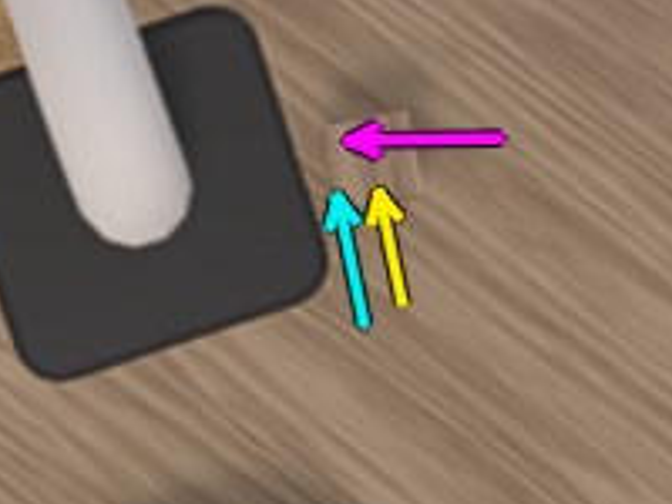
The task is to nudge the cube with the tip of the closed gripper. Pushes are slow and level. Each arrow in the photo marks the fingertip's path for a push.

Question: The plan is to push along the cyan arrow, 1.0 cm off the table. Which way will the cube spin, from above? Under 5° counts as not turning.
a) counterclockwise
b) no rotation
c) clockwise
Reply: c
